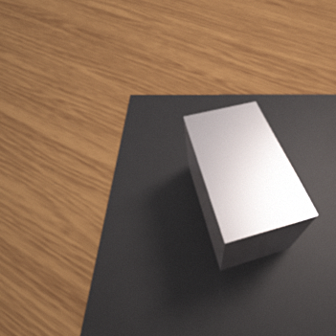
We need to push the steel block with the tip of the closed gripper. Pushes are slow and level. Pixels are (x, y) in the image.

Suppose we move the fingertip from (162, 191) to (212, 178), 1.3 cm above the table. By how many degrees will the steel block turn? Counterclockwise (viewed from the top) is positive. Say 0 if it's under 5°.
-19

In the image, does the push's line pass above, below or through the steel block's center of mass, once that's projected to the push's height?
Above it

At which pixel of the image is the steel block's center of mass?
(238, 184)
